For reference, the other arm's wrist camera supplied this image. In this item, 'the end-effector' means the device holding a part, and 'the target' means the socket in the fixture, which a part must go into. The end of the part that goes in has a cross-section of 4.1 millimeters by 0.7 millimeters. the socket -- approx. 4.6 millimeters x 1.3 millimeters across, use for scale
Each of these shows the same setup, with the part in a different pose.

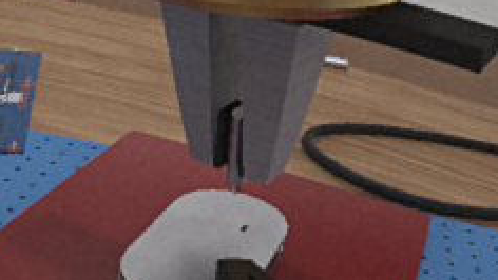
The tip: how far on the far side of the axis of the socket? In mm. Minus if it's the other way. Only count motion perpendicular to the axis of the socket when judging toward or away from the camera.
1.0
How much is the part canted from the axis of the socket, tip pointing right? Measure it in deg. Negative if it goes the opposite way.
4

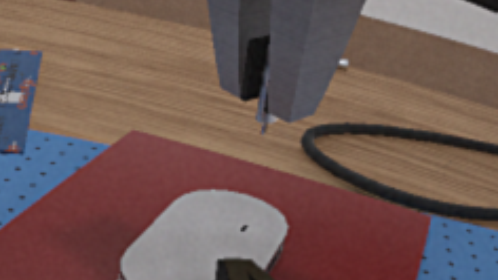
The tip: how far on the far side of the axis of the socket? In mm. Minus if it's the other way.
1.8
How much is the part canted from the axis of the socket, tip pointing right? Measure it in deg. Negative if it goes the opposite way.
0

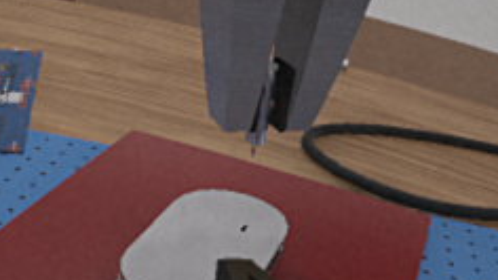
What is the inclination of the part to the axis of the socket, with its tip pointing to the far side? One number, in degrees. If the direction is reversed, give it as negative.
0
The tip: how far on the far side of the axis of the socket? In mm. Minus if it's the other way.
-5.5
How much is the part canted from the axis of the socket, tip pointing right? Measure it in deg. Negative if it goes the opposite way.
0

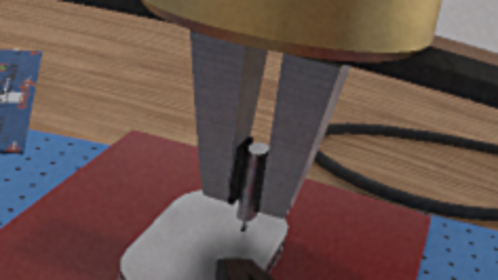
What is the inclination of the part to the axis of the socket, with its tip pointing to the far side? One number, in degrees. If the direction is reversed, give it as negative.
0
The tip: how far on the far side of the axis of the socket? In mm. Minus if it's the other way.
0.0
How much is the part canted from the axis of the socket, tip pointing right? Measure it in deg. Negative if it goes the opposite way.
0

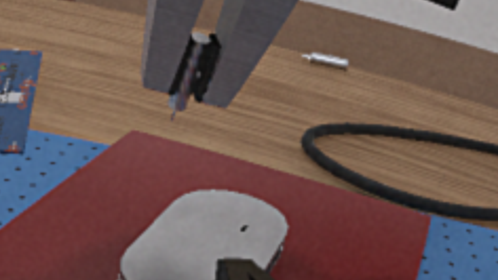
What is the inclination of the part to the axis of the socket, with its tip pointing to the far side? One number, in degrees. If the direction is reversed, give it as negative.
1
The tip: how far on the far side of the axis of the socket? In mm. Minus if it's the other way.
8.3
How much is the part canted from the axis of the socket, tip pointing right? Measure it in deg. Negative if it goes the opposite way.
-11

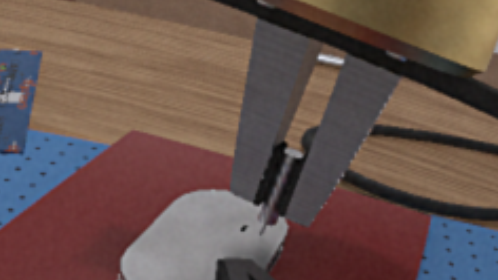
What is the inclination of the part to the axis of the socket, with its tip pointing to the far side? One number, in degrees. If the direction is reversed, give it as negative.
-9
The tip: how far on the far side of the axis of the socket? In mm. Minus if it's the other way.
-4.2
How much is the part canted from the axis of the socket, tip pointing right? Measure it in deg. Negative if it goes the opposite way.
-10

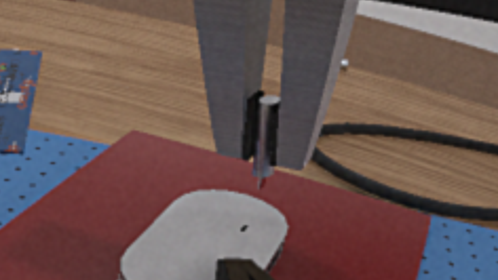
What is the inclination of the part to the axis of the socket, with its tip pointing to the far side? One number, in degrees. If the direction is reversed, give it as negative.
-3
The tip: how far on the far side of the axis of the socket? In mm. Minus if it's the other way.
-1.7
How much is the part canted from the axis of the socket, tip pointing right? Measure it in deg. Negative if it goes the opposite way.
5

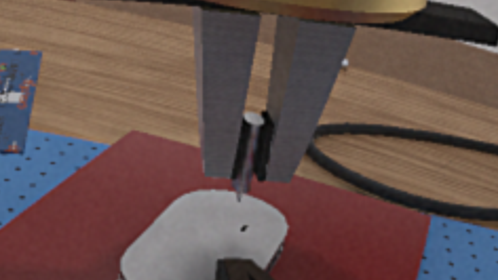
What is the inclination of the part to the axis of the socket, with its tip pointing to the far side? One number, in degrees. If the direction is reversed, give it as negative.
0
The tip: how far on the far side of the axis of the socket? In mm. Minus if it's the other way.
2.2
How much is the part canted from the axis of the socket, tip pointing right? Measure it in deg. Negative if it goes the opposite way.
-1
